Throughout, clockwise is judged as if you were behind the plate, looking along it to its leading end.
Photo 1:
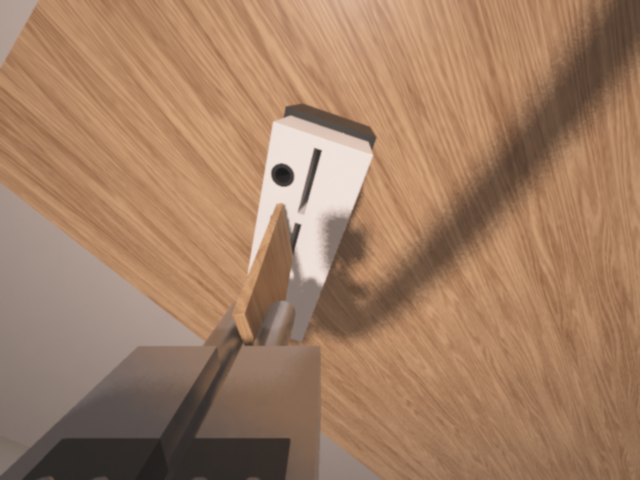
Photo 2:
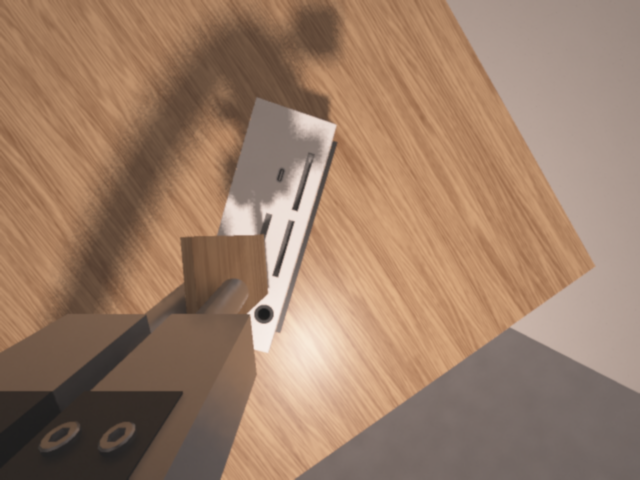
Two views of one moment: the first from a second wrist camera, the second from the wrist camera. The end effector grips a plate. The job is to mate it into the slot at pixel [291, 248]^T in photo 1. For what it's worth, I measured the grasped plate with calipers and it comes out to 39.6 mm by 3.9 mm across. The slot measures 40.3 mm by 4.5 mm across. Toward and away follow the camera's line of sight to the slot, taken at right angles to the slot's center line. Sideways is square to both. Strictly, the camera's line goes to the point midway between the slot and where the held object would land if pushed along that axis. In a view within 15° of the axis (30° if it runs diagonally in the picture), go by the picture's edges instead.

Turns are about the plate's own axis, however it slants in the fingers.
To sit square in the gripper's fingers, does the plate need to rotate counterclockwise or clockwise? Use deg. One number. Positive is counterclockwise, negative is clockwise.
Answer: -4

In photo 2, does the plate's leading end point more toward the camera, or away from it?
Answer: Away
